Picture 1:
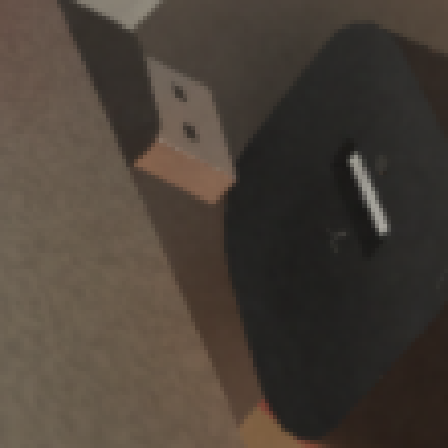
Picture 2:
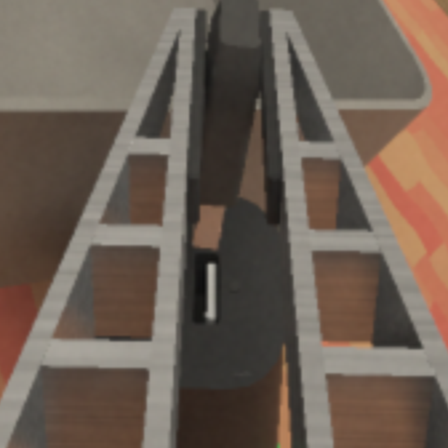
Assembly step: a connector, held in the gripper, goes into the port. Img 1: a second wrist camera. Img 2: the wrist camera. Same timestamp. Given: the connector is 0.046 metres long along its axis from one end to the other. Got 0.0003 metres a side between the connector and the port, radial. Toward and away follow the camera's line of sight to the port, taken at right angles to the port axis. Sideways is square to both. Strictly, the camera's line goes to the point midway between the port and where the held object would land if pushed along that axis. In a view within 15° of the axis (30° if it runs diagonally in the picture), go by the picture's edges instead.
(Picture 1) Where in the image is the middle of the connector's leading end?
(211, 144)
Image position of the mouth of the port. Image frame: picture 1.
(358, 195)
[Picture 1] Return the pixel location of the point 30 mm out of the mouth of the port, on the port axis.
(141, 109)
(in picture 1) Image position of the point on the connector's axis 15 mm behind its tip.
(108, 91)
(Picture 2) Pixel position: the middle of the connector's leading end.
(205, 215)
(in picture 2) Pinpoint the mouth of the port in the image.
(206, 287)
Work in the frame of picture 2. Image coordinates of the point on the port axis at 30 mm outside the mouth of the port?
(208, 173)
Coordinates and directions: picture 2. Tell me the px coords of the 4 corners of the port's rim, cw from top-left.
(194, 253), (220, 254), (219, 324), (192, 323)
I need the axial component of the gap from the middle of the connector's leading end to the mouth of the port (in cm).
2.05 cm
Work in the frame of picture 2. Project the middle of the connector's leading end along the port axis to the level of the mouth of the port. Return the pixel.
(204, 291)
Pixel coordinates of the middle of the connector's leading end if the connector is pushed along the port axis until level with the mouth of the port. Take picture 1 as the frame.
(358, 202)
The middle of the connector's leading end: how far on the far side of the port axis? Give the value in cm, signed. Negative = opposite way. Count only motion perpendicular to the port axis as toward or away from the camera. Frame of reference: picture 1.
-0.03
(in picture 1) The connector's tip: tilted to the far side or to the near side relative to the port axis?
Far side
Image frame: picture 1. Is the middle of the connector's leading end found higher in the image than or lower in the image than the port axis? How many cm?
Lower, 0.07 cm
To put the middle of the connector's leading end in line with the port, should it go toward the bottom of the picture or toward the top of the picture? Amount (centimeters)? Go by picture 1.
Up, 0.07 cm
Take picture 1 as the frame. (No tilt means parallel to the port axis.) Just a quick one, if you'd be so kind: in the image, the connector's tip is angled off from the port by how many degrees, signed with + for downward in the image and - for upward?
+4.3°
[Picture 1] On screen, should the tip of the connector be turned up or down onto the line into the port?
up
